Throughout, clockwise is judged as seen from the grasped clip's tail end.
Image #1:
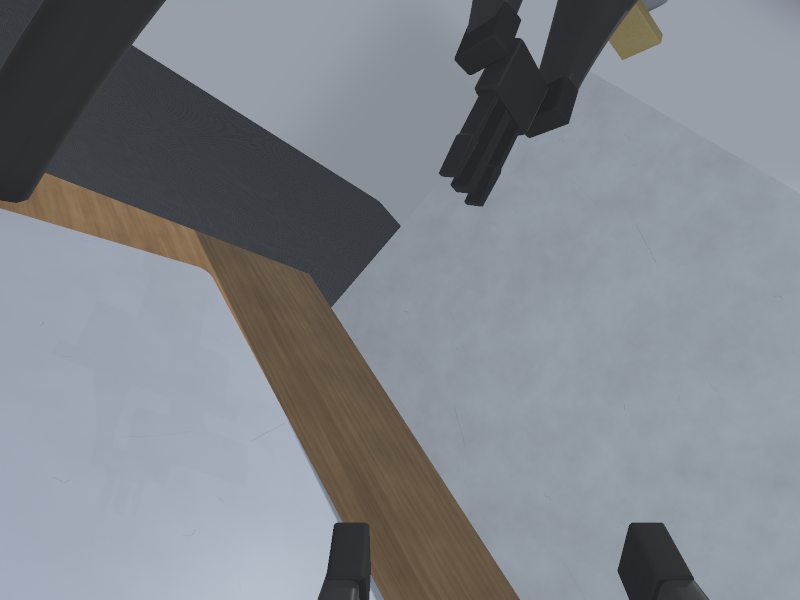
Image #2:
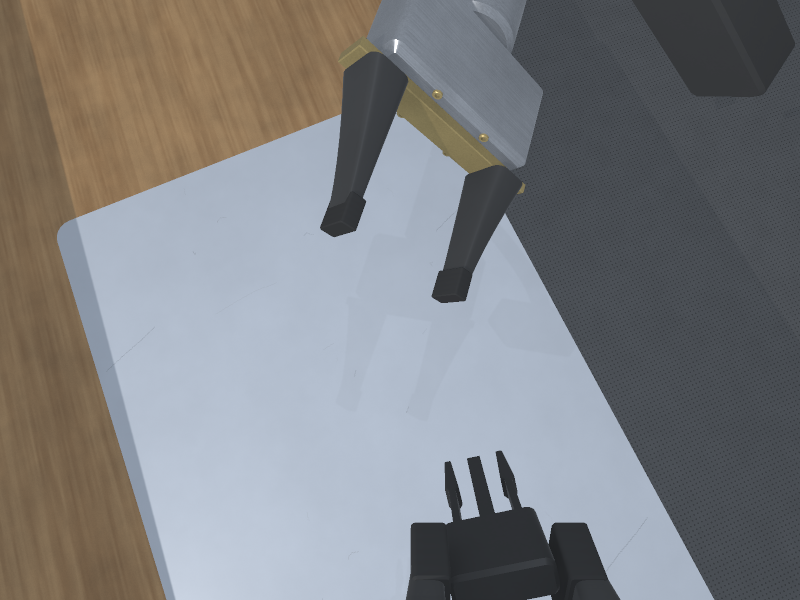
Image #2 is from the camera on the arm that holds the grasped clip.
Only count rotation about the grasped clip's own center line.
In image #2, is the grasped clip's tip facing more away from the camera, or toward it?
Away
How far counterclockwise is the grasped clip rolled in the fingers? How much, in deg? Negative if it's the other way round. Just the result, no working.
13
